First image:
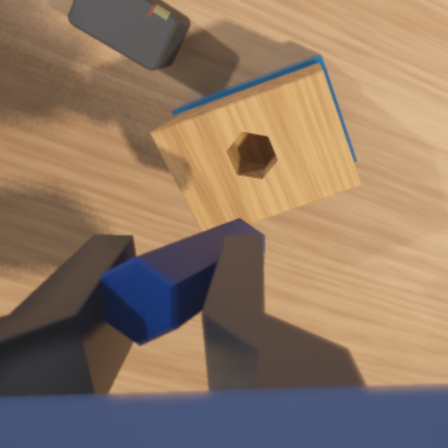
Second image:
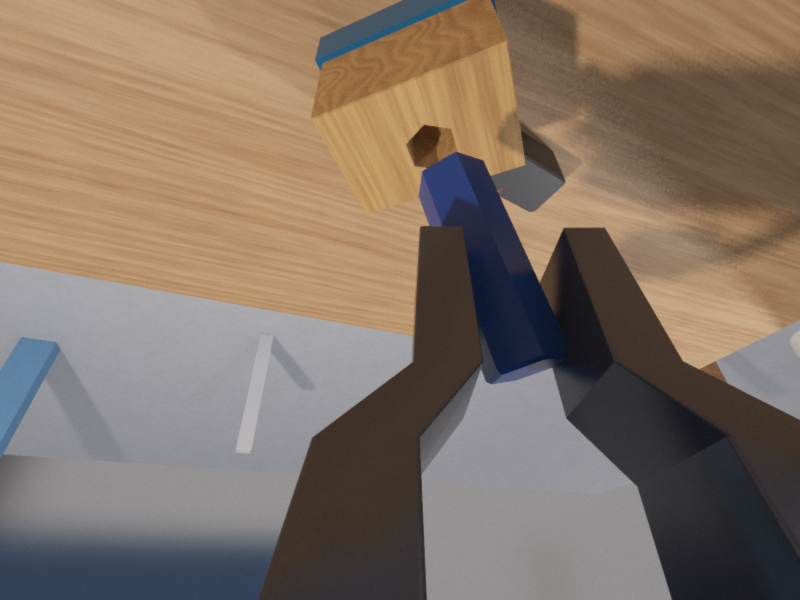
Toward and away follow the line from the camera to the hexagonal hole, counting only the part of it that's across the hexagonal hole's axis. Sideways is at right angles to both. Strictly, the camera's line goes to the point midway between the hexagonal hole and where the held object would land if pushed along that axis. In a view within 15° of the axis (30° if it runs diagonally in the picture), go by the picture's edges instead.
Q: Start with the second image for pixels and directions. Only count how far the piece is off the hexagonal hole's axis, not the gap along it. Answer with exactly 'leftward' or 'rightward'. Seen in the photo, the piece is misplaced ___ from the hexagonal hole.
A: rightward
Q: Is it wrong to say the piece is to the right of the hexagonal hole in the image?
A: No
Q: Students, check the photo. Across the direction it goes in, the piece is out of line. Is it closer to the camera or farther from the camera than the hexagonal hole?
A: Closer
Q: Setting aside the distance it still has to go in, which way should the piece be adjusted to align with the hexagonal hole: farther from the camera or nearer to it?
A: Farther
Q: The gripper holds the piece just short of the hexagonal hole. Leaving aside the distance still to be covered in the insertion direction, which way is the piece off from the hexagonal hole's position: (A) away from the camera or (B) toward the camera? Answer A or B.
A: B
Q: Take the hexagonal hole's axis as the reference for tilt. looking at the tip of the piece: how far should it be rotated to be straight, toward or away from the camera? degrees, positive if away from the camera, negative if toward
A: +15°
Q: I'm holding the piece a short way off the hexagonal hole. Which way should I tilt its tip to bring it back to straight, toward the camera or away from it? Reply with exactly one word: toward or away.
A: away
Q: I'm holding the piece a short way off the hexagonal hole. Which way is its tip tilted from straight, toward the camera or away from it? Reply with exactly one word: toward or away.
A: toward
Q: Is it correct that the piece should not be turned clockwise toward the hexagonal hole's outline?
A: Yes
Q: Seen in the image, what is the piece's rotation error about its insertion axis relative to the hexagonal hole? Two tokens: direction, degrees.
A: clockwise 22
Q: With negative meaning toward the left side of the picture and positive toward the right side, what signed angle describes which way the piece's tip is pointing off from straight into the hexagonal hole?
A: -12°
